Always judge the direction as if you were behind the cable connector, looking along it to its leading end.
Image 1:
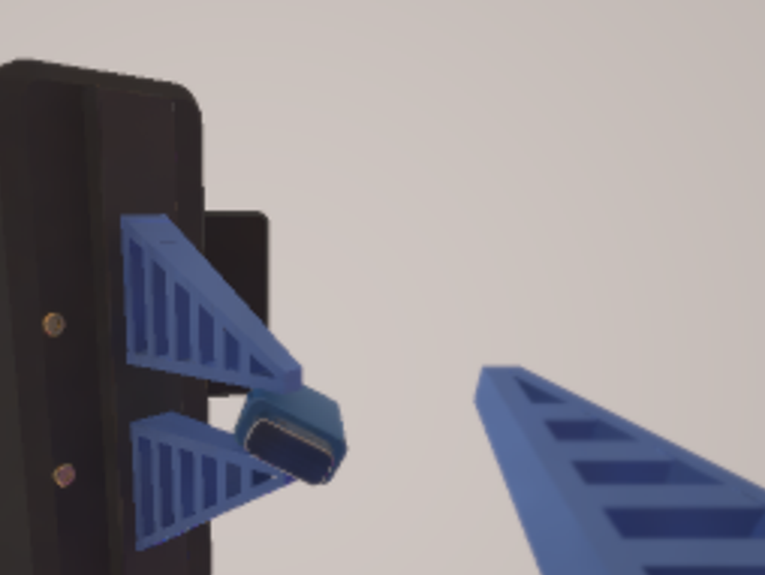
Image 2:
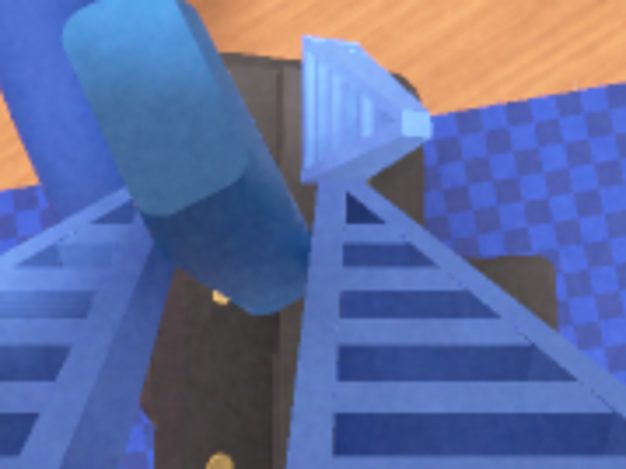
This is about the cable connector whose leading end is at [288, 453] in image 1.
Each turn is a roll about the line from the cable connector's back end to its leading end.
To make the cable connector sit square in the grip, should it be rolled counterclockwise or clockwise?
clockwise

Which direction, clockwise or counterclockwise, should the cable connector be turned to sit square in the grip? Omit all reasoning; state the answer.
clockwise
